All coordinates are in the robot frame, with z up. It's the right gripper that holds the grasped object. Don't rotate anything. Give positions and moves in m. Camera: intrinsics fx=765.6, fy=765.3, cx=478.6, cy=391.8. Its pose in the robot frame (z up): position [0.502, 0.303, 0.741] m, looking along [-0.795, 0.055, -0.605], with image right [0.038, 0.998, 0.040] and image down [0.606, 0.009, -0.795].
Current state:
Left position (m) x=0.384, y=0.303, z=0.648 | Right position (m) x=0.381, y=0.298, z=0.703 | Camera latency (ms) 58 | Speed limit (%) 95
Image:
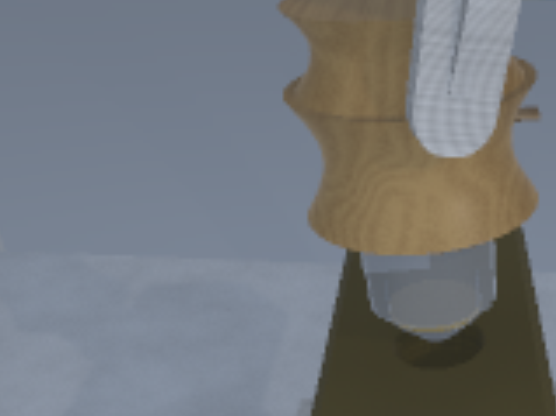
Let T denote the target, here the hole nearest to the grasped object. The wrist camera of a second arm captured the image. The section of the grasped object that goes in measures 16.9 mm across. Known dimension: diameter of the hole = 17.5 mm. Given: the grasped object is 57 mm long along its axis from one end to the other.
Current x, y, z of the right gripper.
x=0.381, y=0.298, z=0.703

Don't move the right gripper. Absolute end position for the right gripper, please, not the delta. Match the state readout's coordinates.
x=0.381, y=0.298, z=0.703

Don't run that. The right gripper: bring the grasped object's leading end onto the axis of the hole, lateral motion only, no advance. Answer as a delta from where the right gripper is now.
x=0.000, y=0.000, z=0.000
